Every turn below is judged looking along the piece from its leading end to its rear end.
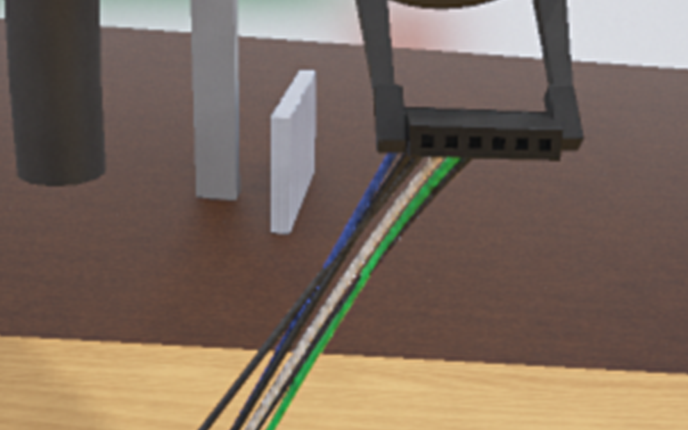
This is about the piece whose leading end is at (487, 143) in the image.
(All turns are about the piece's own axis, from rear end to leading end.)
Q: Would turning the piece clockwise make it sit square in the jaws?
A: No
